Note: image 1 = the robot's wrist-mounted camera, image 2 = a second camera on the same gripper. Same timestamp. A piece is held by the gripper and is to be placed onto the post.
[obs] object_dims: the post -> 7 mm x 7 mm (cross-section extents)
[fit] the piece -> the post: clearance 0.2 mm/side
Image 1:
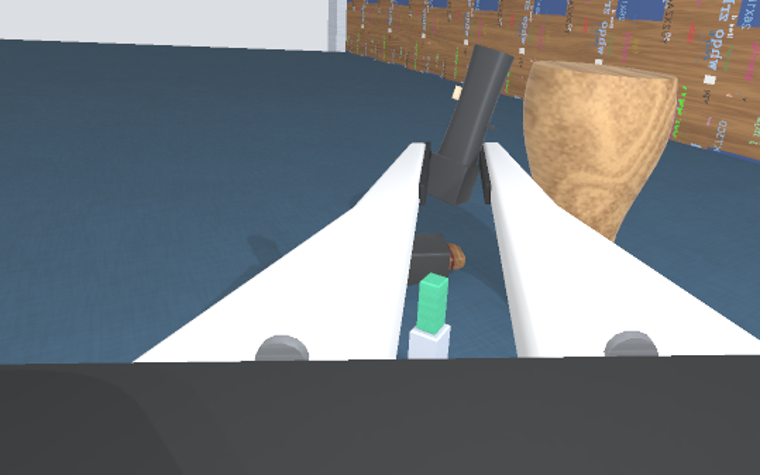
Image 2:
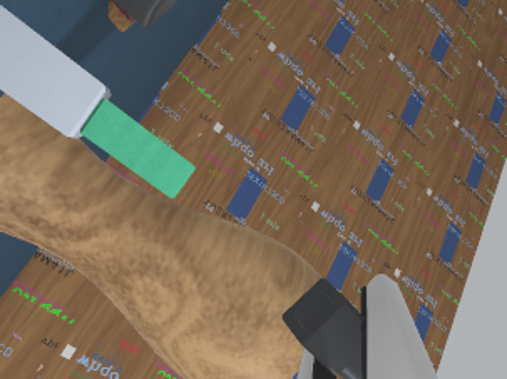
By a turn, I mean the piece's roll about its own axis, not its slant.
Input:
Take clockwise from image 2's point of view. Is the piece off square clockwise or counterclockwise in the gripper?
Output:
counterclockwise
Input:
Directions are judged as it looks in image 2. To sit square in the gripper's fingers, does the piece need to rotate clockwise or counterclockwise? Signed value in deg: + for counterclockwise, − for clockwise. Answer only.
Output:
-23
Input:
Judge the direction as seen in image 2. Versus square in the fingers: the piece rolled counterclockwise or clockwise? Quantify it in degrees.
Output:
counterclockwise, 23°
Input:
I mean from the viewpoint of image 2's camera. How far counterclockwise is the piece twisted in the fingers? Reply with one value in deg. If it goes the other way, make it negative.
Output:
23
